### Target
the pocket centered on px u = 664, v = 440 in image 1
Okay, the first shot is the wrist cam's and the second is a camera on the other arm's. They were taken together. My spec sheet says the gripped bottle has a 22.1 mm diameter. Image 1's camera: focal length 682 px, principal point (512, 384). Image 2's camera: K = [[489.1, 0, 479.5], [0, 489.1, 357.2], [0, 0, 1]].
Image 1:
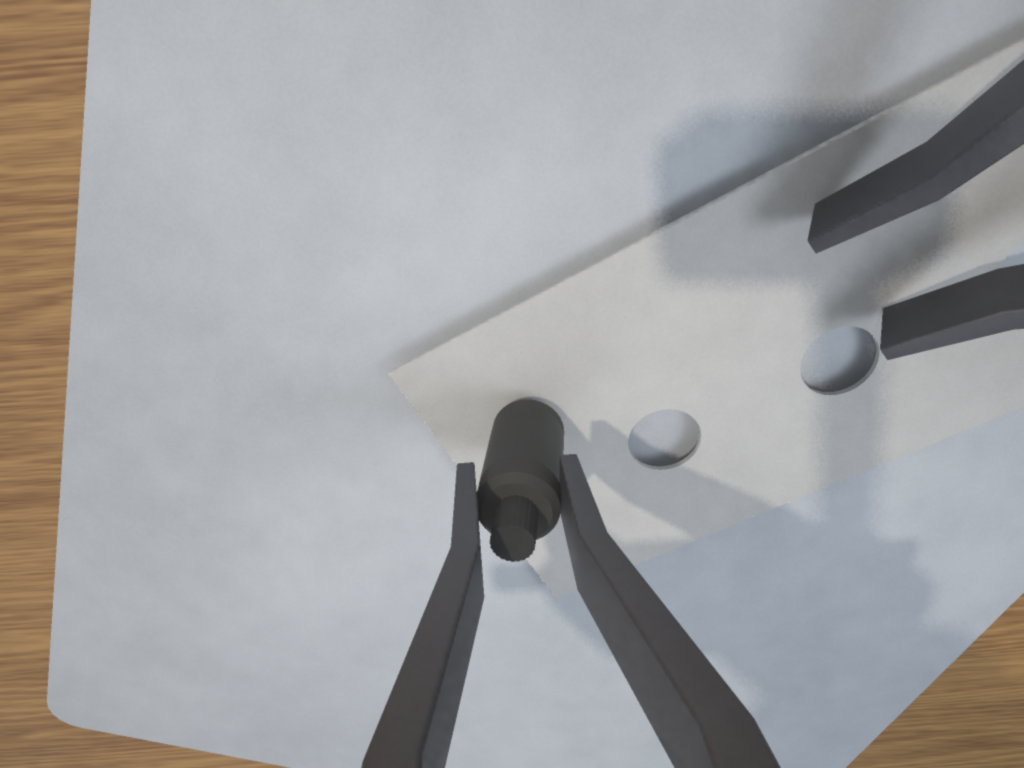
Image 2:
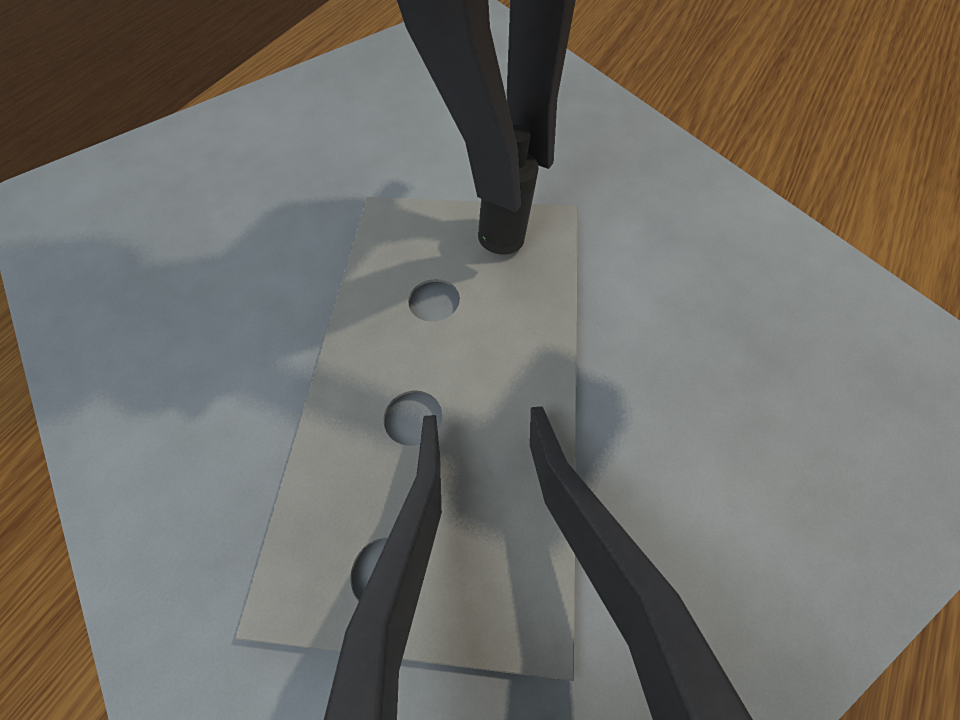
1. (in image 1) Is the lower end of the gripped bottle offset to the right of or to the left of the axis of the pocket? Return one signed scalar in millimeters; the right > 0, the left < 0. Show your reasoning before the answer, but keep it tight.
Leading end at (528, 428), pocket at (664, 440)
Gap along the axis ≈ 2.7 mm
Pushed straight in, it lands at (528, 423)
Its miss has a component of 128.9 px to the left
Scale that way ≈ 3.18 px/mm
Offset = 128.9 / 3.18 = 40.5 mm
Final answer: -40.5
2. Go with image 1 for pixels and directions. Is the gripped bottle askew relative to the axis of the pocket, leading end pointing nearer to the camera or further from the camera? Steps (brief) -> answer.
Leading end at (528, 428)
50 mm back along its center line: (514, 529)
If it were straight, that would be at (536, 539)
The difference has a component of 13.1 px nearer to the camera
At about 3.15 px/mm, that's 13.1 / 3.15 = 4.2 mm
Its tail end leans asin(4.2 / 50) = 5° that way, so its leading end points further from the camera
Final answer: Further
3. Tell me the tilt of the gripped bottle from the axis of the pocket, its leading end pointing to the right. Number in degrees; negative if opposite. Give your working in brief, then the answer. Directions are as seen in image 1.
Leading end at (528, 428)
50 mm back along its center line: (514, 529)
If it were straight, that would be at (536, 539)
The difference has a component of 18.8 px to the left
At about 4.05 px/mm, that's 18.8 / 4.05 = 4.6 mm
Its tail end leans asin(4.6 / 50) = 5° that way, so its leading end points to the right
Final answer: 5
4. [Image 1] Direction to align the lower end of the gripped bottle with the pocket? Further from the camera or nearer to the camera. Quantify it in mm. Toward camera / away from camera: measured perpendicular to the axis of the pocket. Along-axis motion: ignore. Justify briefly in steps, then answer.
Image 1: leading end at (528, 428), pocket at (664, 440)
Image 2: leading end at (500, 240), pocket at (433, 299)
Let g be the gap along the axis, d the offset away from image 1's camera, and s the offset to the right in image 1
s ≈ -40.5 mm
In image 1 it looks -17.2 mm out along the axis: 0.6 g + 0.79 d + 0.12 s = -17.2
In image 2 it looks 36.8 mm across the axis (right is positive): -0.84 d - 0.55 s = 36.8
Solving: g = 2.2 mm, d = -17.3 mm
Final answer: Further, 17.3 mm
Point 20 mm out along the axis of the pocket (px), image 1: (679, 478)
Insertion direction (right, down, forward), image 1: [-0.02, -0.49, 0.87]
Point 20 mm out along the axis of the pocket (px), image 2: (428, 271)
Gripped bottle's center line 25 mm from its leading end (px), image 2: (506, 197)
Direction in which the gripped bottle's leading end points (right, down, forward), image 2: [-0.07, 0.53, 0.84]
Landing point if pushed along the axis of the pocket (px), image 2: (500, 244)
